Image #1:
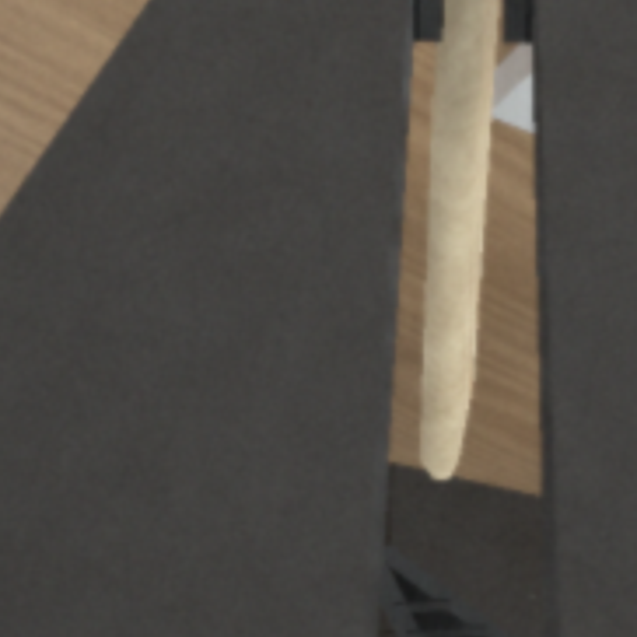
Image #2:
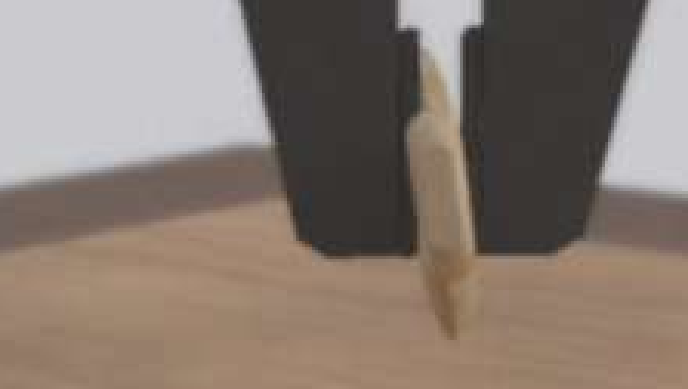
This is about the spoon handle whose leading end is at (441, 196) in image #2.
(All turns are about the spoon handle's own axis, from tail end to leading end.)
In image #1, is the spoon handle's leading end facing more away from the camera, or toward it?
away
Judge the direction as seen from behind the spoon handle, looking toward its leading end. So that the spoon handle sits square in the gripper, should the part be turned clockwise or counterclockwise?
counterclockwise
